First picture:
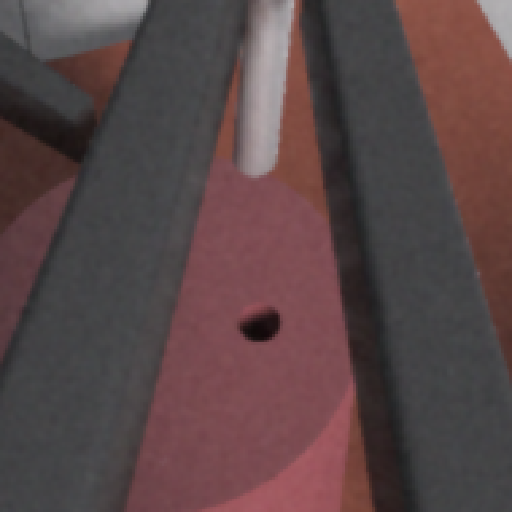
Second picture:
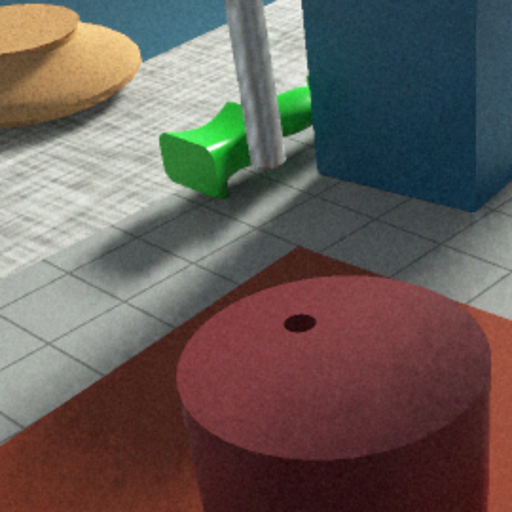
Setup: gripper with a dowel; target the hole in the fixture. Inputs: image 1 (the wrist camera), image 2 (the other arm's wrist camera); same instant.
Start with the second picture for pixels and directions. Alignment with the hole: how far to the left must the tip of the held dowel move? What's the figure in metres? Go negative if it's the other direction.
-0.002
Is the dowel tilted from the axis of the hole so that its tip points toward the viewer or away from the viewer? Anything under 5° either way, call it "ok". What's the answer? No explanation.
ok
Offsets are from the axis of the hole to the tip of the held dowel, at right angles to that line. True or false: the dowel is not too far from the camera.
True
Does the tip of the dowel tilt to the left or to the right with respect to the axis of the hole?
Right
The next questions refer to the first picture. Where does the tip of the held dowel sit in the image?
(253, 159)
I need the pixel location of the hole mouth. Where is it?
(259, 322)
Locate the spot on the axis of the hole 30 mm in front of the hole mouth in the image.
(266, 172)
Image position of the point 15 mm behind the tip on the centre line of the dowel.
(262, 70)
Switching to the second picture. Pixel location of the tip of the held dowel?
(268, 162)
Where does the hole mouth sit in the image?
(299, 323)
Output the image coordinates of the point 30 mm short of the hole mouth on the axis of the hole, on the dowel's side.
(279, 144)
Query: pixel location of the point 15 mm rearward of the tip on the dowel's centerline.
(251, 55)
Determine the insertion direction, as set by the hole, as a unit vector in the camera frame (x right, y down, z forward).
[0.05, 0.75, 0.65]
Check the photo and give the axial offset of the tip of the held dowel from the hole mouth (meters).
0.029
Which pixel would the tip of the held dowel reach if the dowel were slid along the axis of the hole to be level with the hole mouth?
(289, 332)
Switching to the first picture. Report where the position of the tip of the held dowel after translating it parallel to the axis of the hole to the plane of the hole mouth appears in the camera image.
(248, 302)
